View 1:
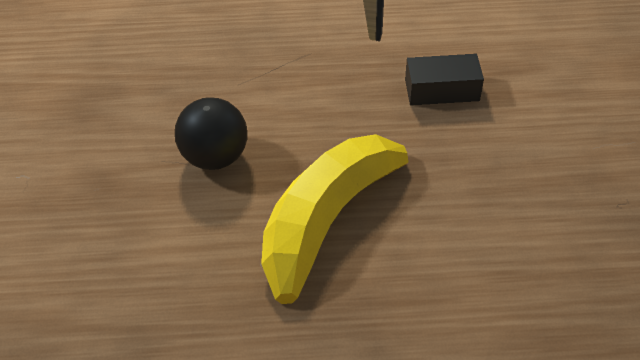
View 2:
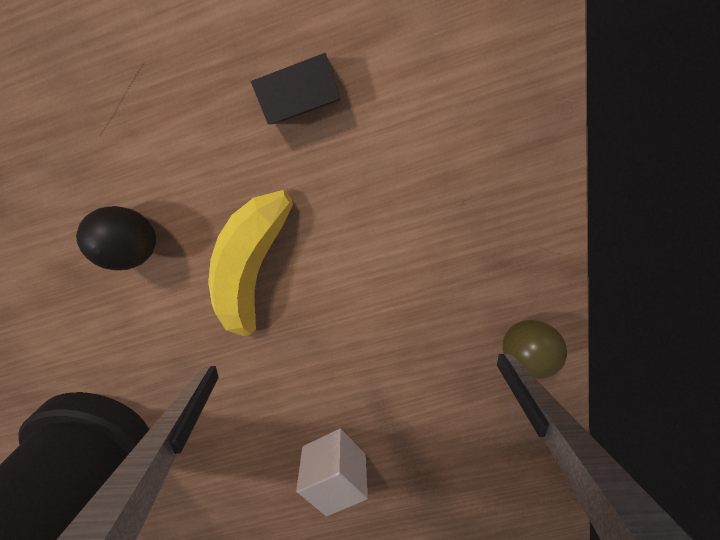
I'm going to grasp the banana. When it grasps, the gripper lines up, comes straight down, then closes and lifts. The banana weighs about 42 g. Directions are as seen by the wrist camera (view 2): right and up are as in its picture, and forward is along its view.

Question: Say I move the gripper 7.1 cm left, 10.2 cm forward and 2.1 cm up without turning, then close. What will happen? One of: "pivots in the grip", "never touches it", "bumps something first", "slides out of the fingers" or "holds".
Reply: holds

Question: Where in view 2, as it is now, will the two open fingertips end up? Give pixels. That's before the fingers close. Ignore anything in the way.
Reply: (177, 291) and (325, 285)

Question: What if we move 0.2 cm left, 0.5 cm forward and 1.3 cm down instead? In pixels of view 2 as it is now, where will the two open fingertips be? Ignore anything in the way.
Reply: (216, 402) and (485, 390)

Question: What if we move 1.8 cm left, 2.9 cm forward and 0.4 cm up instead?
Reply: (204, 340) and (427, 331)

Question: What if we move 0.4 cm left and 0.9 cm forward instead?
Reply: (216, 363) and (475, 352)

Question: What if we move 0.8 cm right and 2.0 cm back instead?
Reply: (215, 392) and (554, 378)

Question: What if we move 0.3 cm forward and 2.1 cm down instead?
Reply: (221, 428) and (493, 416)

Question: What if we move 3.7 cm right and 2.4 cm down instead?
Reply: (325, 439) and (603, 427)

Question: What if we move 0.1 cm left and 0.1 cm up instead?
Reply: (214, 368) and (493, 356)

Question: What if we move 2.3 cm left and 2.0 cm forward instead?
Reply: (183, 355) and (421, 345)
